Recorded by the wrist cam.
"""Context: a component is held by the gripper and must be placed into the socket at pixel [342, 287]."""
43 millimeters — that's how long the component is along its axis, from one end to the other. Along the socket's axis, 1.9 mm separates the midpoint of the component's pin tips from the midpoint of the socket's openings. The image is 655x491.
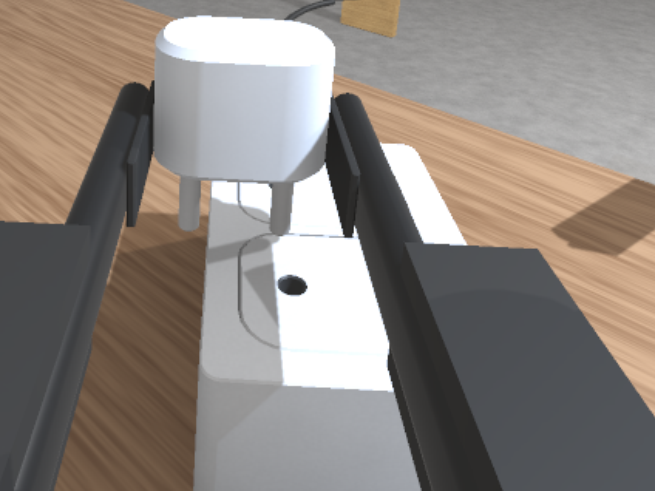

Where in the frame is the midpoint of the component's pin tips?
(234, 228)
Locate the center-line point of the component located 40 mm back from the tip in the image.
(244, 49)
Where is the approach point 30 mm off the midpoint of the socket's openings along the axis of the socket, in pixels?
(358, 145)
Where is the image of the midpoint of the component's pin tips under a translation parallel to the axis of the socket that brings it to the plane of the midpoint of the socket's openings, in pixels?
(233, 236)
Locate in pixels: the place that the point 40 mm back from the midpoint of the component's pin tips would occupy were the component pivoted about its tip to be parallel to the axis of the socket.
(244, 49)
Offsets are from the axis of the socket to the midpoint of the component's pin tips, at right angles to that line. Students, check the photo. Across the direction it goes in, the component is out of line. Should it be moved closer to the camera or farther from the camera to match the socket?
Closer
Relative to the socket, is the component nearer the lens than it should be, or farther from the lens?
Farther
